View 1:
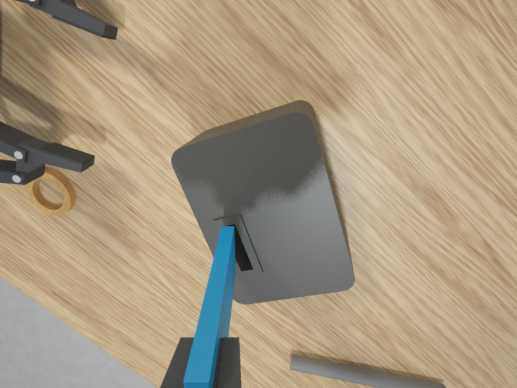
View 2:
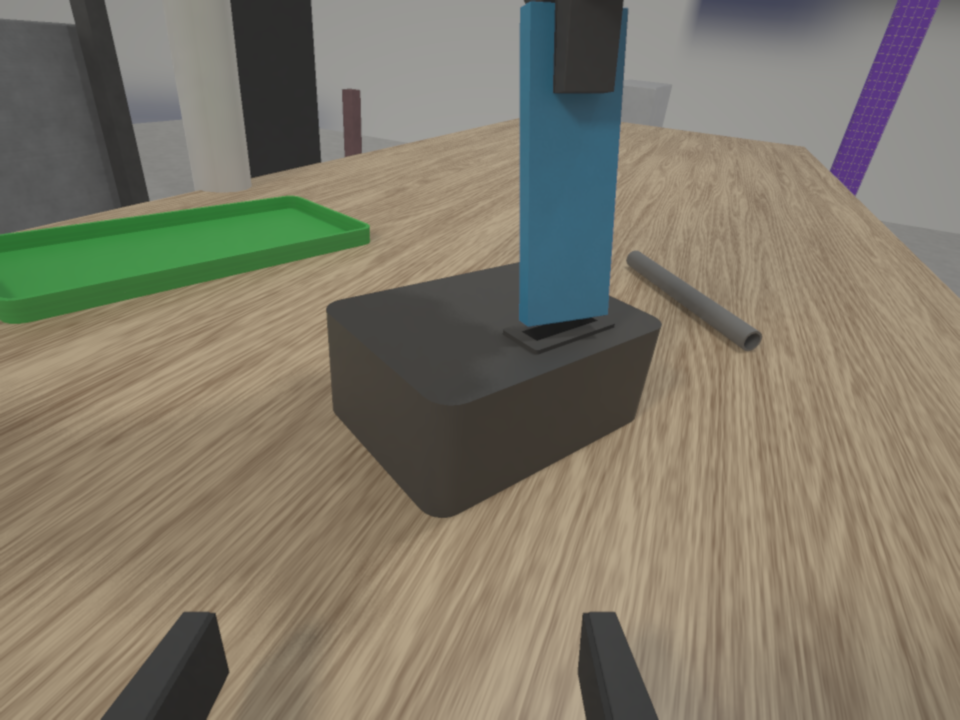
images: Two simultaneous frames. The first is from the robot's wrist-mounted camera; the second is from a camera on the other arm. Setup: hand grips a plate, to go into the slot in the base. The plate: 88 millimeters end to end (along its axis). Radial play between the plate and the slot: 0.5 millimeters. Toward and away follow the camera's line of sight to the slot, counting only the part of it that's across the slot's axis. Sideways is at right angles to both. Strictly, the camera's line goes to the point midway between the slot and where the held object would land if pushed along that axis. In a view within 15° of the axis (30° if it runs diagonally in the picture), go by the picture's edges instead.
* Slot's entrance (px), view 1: (238, 248)
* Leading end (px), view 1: (228, 250)
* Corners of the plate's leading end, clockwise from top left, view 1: (221, 226), (234, 226), (235, 273), (223, 273)
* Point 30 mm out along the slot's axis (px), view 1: (223, 284)
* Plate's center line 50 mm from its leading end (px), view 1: (217, 318)
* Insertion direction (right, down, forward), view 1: [0.17, -0.41, 0.90]
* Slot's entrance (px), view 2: (561, 325)
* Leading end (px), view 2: (563, 318)
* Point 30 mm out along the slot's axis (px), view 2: (576, 241)
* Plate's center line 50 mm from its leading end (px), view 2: (569, 157)
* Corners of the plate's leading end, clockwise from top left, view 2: (519, 321), (597, 309), (607, 315), (527, 327)
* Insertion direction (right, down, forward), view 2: [-0.09, 0.86, 0.51]
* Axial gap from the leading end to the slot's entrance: 5.1 mm
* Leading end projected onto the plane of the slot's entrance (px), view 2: (561, 331)
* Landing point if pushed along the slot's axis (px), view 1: (231, 245)
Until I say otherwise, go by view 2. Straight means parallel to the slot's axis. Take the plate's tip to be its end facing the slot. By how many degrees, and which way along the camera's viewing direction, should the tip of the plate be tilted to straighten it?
6.5° away from the camera
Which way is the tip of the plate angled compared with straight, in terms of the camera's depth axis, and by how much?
Toward the camera, 6.5°
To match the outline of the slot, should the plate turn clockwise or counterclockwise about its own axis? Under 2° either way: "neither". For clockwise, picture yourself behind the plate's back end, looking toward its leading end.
Counterclockwise
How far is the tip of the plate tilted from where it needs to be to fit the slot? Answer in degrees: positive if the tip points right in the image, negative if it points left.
+7.8°
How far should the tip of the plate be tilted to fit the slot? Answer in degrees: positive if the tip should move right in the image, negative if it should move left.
-7.8°
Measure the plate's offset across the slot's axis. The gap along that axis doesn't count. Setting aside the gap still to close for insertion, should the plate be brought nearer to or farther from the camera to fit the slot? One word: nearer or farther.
farther
